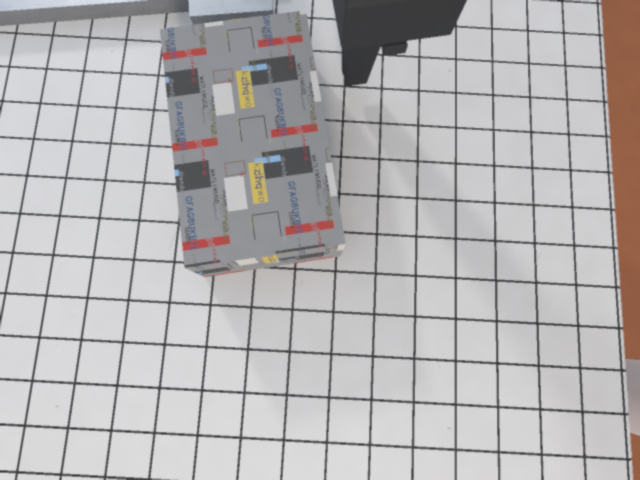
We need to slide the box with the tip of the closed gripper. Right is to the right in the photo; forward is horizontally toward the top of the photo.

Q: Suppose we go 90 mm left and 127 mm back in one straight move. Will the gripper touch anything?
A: Yes.
